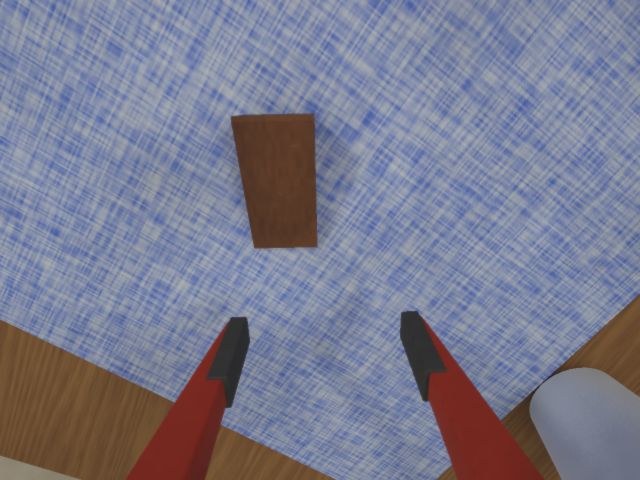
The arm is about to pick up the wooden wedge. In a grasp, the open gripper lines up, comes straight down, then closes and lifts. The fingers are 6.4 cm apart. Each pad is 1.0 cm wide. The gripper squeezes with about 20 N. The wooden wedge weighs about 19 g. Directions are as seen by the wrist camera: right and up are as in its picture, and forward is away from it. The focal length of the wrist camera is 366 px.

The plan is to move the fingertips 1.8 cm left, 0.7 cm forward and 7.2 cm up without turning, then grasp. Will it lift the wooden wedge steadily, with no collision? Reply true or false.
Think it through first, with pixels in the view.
Open fingertips: [211, 162] and [356, 156]
Their height above the table: 1.1 cm
Way in: clear.
The fingers overlap it by 1.1 cm from their tips.
Width at the pads: 3.1 cm
Once gripped, the pads press on it head-on.
Weight: about 19 g
Center of mass: [280, 169], 0.5 cm horizontally from the middle of where it's gripped
The pads can hold that.
Answer: true
